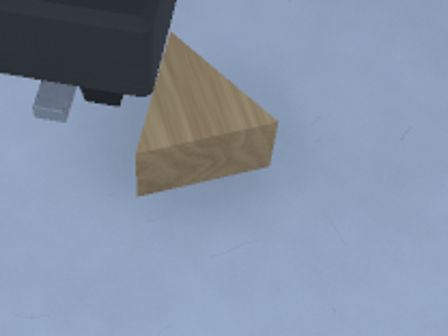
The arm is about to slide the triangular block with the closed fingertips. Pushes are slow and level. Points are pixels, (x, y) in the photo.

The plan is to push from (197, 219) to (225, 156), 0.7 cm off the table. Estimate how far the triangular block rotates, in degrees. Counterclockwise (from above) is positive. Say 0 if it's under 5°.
21
